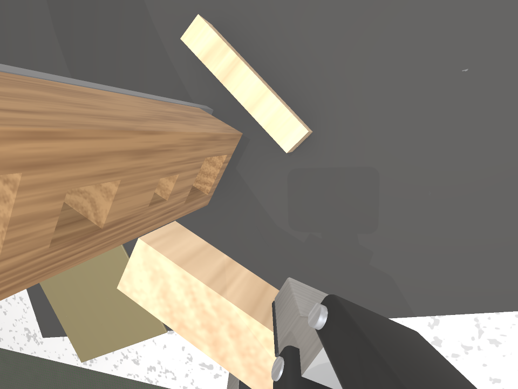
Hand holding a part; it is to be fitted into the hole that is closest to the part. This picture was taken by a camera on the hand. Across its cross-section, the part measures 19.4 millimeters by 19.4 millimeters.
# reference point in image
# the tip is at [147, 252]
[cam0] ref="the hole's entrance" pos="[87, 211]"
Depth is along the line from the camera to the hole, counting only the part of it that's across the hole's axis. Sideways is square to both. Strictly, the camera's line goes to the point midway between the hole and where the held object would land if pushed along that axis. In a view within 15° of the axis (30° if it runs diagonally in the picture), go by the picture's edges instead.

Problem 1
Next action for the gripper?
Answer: It's lined up and straight, so push it straight in.
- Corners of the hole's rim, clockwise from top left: [67, 189], [120, 179], [102, 229], [48, 248]
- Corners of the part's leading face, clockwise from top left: [138, 237], [175, 220], [155, 263], [116, 288]
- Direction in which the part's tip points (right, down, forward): [-0.84, -0.52, 0.16]
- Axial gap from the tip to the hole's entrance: 25 mm
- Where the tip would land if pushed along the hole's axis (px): [89, 211]
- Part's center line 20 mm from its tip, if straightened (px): [197, 287]
